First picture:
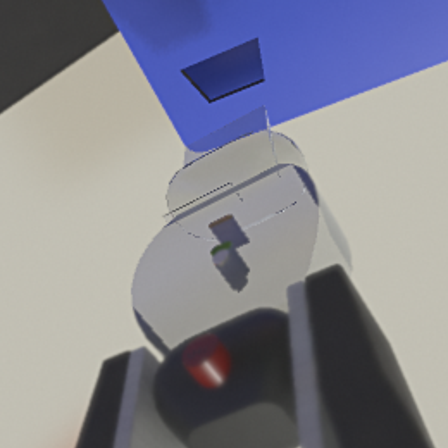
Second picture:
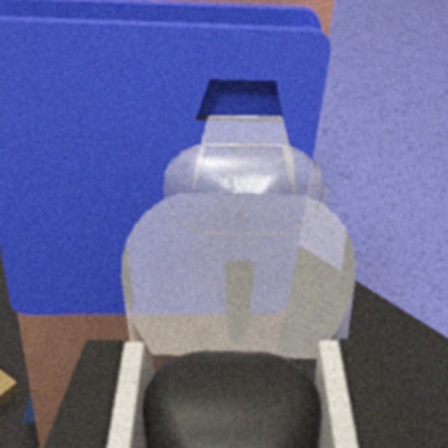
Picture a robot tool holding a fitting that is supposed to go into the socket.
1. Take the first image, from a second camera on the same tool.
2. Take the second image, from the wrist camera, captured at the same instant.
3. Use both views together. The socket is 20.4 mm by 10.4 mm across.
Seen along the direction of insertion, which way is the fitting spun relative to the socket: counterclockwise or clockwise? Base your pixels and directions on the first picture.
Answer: It's spun counterclockwise.
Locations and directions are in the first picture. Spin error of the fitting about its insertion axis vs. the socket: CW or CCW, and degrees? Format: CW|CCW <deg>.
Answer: CCW 4
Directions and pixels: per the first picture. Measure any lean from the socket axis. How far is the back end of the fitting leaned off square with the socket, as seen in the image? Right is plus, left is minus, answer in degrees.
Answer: 6°
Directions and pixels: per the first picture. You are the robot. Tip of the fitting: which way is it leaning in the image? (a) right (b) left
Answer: b
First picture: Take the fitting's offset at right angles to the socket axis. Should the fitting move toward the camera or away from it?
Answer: toward
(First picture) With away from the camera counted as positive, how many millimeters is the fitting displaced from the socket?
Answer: 3 mm
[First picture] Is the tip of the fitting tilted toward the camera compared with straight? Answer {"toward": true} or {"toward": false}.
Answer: {"toward": false}
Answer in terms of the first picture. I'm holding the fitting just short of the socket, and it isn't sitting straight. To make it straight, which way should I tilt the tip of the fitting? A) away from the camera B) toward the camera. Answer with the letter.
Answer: B
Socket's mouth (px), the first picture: (227, 73)
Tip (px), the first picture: (235, 142)
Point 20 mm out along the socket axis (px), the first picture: (217, 110)
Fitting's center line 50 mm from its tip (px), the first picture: (240, 298)
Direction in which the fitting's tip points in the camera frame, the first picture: [-0.02, -0.53, 0.85]
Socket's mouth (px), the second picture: (241, 101)
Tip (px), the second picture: (245, 136)
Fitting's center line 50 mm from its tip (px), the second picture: (236, 322)
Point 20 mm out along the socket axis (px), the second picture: (249, 148)
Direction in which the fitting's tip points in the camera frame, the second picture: [0.05, -0.61, 0.79]
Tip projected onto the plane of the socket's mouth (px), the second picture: (234, 76)
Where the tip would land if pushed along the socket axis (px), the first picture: (245, 92)
